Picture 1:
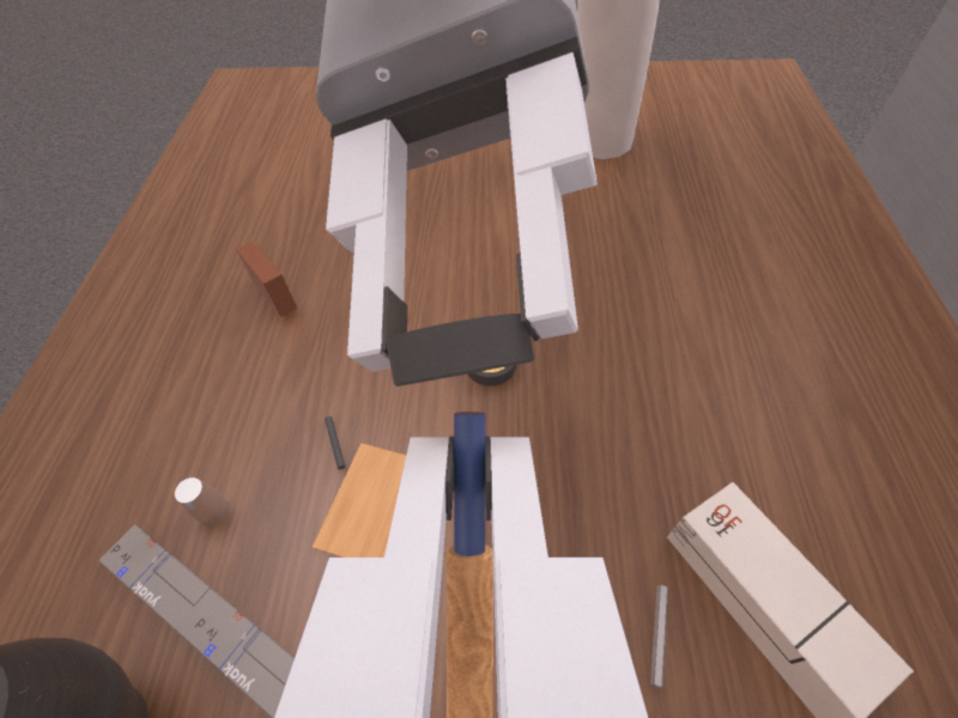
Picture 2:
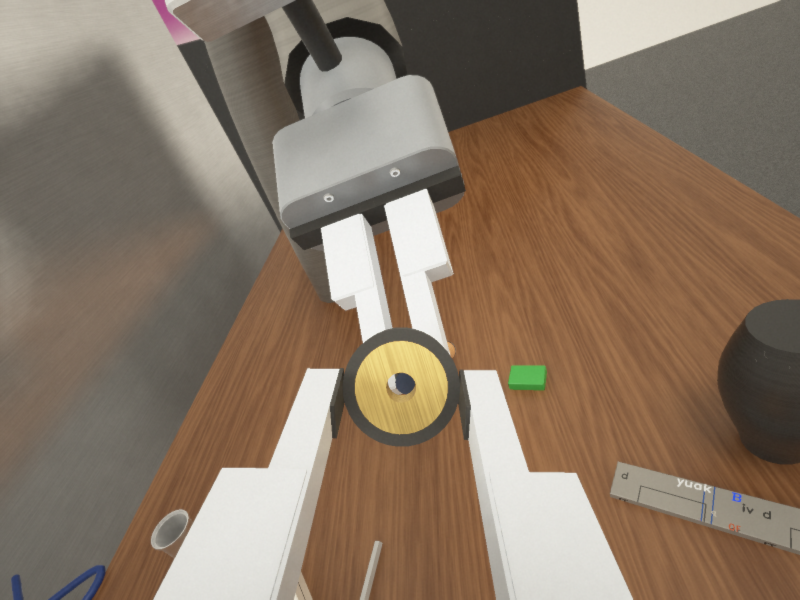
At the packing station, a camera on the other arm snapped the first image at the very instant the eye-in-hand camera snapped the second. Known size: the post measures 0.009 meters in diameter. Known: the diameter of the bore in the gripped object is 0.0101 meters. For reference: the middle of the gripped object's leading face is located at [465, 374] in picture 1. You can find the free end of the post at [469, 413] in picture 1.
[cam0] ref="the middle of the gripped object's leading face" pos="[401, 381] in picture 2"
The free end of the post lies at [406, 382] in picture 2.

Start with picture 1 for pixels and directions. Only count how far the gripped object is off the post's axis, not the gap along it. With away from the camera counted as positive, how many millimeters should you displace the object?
2 mm
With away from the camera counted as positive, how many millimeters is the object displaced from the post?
-2 mm
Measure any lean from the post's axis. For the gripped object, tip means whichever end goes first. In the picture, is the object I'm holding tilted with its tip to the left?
No
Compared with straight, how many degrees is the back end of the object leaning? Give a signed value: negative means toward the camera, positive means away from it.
+4°
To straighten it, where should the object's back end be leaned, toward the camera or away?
It should be leaned toward the camera.
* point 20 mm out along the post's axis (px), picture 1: [469, 343]
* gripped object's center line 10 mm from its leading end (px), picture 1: [458, 338]
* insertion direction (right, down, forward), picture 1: [0.00, 1.00, 0.04]
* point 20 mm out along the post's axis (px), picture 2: [395, 391]
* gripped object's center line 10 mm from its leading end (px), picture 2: [401, 386]
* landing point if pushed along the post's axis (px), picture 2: [407, 376]
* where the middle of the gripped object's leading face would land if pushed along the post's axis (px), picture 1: [465, 414]
